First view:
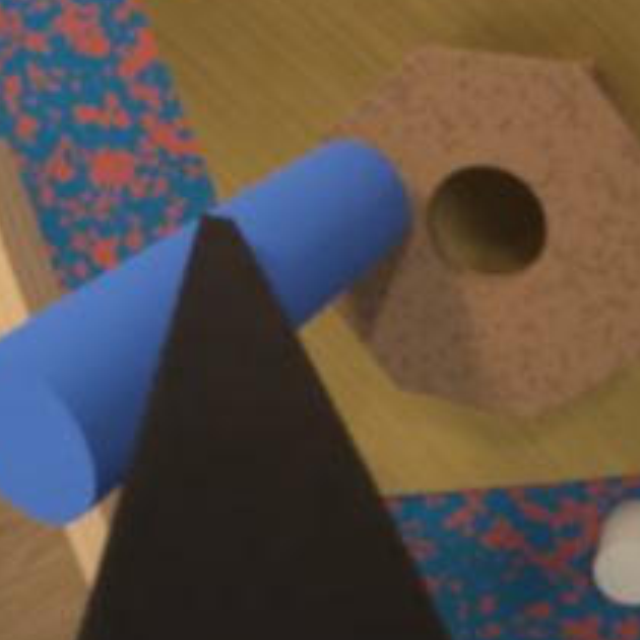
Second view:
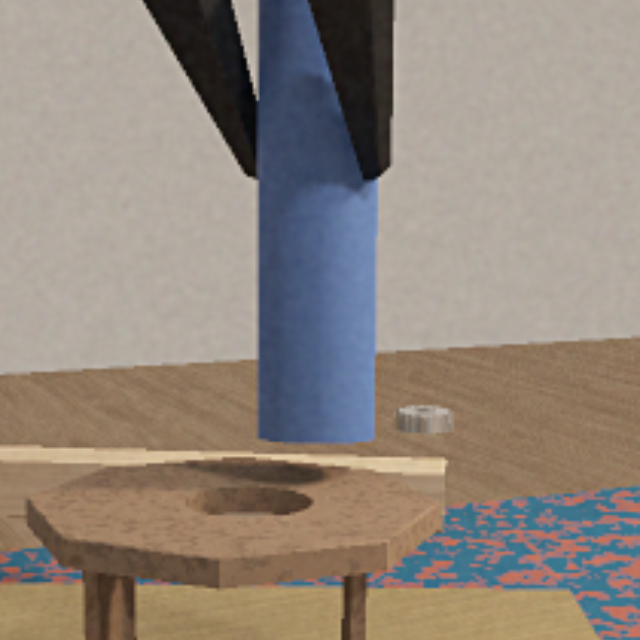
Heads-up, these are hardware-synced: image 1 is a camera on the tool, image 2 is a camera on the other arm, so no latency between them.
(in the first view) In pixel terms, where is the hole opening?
[485, 226]
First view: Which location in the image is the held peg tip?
[352, 200]
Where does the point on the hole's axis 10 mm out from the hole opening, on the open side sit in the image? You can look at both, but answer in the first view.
[476, 240]
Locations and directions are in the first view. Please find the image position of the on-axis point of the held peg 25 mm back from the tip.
[299, 238]
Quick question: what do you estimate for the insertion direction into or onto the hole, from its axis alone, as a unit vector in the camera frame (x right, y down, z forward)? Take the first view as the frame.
[0.53, -0.44, 0.72]
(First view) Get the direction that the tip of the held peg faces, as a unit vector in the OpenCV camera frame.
[0.61, -0.46, 0.65]
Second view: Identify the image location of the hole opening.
[248, 501]
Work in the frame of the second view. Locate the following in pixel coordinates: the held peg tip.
[315, 437]
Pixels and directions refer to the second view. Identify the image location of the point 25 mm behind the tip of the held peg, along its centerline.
[316, 331]
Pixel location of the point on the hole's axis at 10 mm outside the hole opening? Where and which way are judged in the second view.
[248, 457]
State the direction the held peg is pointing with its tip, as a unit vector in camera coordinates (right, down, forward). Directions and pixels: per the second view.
[0.00, 0.99, 0.12]
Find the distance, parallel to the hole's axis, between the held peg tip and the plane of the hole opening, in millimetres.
9.3 mm
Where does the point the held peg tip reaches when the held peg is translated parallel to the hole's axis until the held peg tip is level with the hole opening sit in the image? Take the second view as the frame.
[315, 476]
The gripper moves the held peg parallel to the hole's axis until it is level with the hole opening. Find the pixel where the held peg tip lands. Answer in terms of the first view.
[365, 189]
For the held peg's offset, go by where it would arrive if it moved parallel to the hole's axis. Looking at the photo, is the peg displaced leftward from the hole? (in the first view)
Yes
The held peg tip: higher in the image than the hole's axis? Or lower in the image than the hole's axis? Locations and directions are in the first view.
higher
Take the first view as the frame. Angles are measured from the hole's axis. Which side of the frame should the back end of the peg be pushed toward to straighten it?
Right
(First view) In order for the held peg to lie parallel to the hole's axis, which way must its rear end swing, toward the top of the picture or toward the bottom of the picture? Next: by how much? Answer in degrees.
3° up
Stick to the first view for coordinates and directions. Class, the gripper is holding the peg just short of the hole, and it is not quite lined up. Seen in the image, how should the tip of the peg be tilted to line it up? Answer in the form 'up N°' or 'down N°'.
down 3°
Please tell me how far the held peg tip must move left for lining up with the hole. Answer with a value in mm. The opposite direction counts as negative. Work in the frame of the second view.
15.2
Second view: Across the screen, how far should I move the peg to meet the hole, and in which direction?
15.2 mm to the left
